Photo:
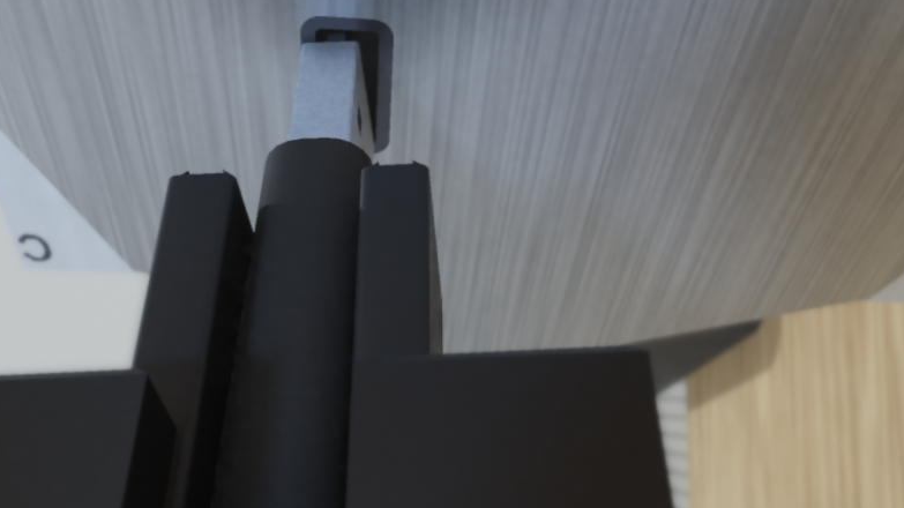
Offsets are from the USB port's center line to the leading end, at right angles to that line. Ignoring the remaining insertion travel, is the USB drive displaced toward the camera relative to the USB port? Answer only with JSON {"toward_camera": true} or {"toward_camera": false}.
{"toward_camera": false}

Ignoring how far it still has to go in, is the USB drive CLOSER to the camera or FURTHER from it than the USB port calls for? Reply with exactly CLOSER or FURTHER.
FURTHER

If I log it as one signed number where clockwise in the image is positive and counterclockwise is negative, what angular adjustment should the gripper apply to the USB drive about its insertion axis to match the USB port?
7°
